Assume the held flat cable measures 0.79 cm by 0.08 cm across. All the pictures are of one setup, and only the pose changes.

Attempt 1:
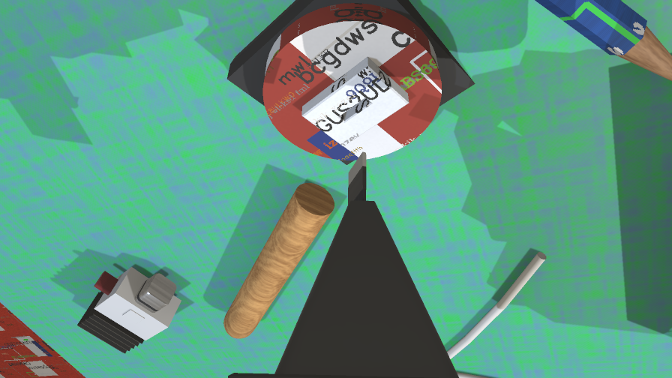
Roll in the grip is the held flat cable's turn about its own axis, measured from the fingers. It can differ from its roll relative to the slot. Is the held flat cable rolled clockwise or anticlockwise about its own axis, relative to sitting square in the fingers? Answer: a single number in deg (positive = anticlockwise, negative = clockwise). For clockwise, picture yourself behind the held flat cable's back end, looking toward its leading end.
-22
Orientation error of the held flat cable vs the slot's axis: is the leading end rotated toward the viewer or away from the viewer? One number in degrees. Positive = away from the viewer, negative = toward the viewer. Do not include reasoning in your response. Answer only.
-3
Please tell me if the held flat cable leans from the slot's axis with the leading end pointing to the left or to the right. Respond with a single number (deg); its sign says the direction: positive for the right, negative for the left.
2
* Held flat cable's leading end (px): [357, 162]

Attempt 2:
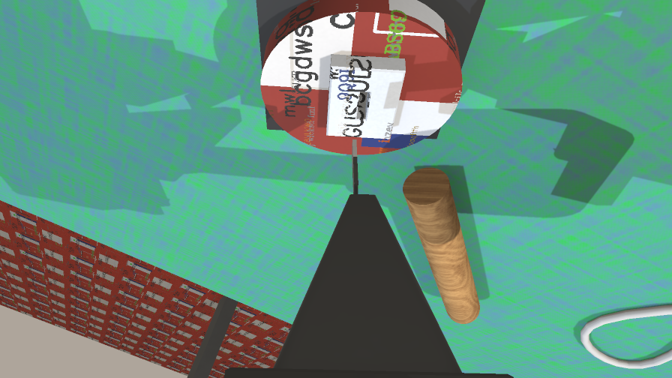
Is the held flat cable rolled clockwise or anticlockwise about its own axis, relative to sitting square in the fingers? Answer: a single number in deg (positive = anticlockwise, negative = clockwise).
0
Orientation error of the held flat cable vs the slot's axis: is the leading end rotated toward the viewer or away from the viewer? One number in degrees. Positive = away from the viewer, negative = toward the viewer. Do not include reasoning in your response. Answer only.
-10
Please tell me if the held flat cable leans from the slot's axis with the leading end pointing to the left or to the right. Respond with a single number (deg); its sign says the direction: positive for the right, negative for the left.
-3
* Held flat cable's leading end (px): [354, 148]

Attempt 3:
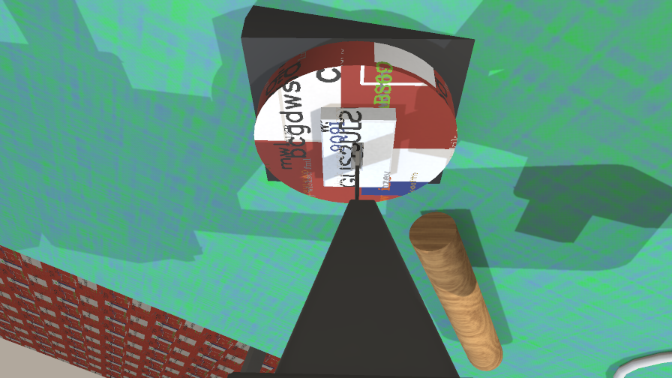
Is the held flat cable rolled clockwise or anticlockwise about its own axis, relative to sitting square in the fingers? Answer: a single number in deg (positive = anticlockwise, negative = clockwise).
0
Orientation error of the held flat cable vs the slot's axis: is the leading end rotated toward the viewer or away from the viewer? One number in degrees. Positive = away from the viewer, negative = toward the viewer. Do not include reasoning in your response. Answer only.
0
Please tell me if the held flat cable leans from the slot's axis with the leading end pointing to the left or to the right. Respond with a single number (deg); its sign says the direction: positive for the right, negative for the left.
0
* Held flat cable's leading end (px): [357, 162]

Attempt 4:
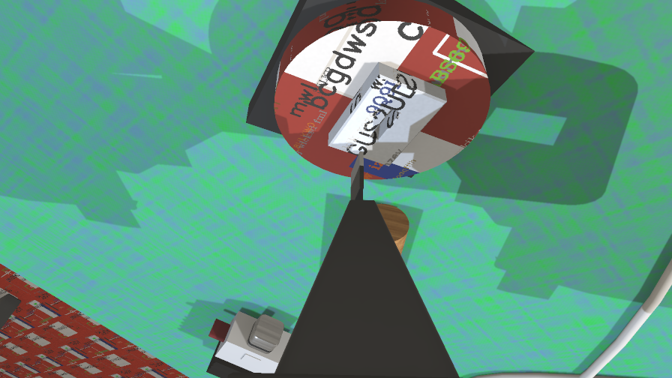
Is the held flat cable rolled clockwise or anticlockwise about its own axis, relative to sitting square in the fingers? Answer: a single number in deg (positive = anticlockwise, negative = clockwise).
-13
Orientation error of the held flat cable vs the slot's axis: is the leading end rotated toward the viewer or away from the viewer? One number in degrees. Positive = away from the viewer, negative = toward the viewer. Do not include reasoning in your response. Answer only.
0
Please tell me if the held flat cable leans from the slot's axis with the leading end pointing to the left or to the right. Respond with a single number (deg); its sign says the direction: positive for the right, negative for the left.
1
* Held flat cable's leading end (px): [357, 162]

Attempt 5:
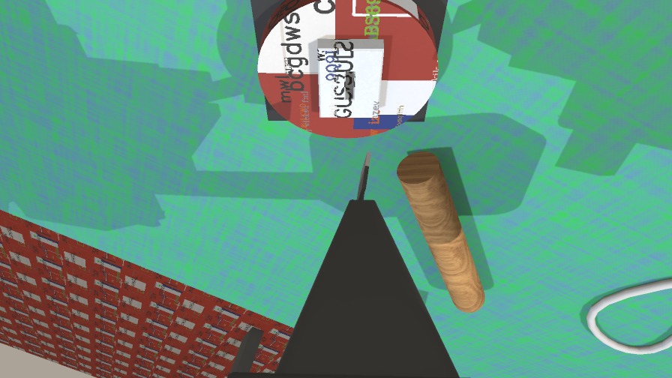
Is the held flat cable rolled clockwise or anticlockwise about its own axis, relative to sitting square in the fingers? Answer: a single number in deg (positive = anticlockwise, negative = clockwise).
-9
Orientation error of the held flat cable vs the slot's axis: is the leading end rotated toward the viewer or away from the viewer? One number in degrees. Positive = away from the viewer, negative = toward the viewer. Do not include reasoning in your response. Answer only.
1
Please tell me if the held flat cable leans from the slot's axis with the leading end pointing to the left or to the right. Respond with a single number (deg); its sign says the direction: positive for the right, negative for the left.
8
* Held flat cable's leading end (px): [365, 163]

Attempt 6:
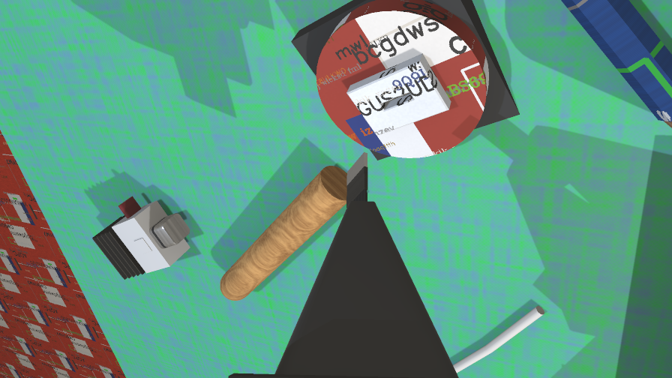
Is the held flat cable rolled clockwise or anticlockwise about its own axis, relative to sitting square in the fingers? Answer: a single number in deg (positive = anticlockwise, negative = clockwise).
-28
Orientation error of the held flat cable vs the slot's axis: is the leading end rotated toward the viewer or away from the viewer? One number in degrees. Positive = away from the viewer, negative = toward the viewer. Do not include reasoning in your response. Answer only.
-3
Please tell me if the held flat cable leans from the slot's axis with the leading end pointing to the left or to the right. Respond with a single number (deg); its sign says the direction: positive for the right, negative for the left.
-17
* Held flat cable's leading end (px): [357, 162]

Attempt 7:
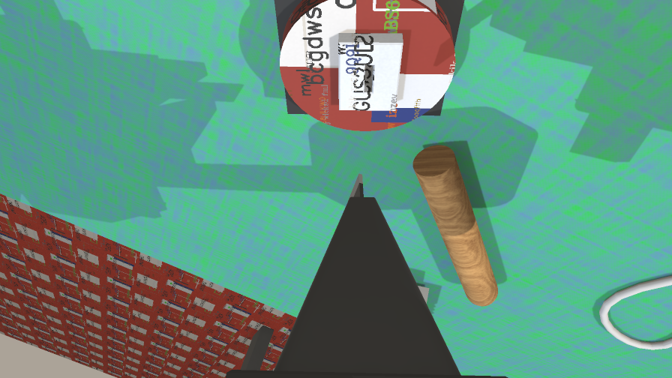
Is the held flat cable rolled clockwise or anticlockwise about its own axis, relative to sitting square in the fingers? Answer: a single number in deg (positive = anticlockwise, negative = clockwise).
-18
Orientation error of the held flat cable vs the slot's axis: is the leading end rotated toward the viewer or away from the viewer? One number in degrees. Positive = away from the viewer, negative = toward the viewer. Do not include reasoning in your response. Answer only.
20
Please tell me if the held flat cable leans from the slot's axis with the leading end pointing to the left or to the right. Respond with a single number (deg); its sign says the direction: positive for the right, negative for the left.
-2
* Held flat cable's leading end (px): [355, 187]

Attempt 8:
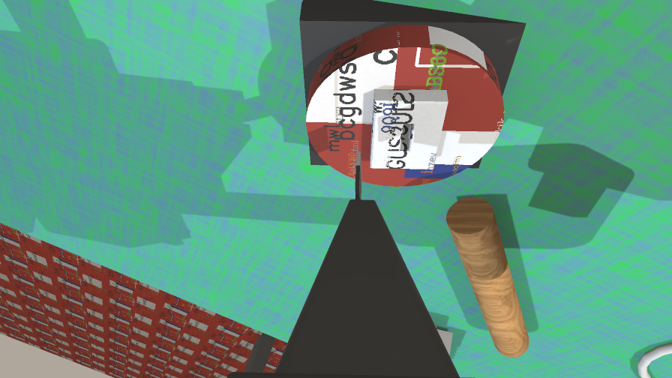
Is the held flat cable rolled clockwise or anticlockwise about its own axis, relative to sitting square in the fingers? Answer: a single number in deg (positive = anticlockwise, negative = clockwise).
4
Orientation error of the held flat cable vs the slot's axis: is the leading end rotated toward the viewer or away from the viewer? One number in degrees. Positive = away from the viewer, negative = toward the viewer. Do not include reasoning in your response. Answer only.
0
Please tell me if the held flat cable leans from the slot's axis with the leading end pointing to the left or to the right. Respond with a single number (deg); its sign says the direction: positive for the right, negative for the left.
1
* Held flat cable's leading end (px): [359, 163]
